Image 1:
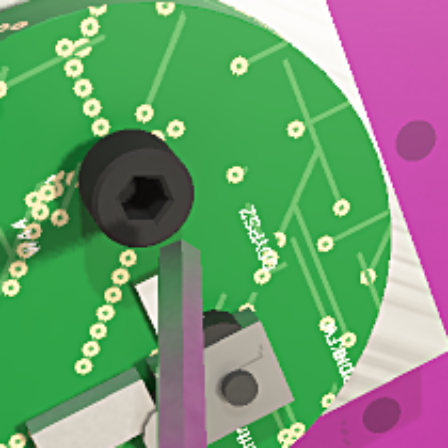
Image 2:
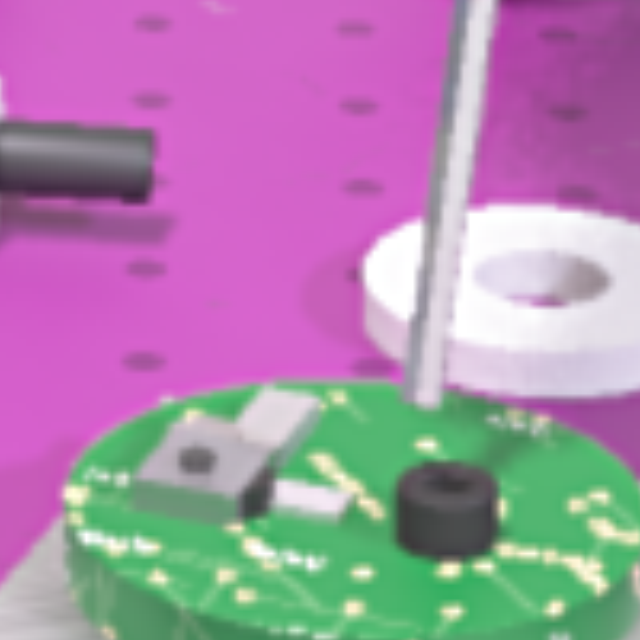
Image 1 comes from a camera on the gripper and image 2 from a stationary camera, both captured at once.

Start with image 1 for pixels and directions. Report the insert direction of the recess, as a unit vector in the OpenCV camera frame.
[-0.25, -0.41, 0.87]
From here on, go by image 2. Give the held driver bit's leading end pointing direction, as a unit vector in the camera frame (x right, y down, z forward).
[-0.12, 0.97, 0.22]
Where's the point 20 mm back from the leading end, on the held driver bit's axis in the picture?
(453, 163)
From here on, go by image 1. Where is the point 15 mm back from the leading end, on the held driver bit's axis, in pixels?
(180, 362)
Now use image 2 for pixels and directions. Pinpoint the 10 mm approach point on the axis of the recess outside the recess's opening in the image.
(455, 371)
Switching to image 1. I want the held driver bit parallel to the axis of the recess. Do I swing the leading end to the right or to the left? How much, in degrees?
Left, 15.8°
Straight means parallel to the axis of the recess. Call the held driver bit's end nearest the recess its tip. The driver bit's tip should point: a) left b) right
a
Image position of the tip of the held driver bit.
(179, 257)
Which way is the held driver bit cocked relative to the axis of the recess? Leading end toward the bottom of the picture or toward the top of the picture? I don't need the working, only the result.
Up
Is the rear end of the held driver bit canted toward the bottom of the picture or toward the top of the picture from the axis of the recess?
Down
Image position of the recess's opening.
(144, 200)
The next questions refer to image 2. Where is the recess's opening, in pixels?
(448, 480)
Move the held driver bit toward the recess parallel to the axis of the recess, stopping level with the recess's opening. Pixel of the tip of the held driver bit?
(416, 475)
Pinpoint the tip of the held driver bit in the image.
(420, 404)
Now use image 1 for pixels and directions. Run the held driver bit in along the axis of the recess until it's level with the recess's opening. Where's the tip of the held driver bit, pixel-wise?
(157, 228)
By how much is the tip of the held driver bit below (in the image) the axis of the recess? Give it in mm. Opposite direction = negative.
2.6
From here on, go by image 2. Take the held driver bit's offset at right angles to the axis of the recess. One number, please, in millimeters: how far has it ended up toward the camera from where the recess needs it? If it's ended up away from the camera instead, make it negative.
-0.8 mm
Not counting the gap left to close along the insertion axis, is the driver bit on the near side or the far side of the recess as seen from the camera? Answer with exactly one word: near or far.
far
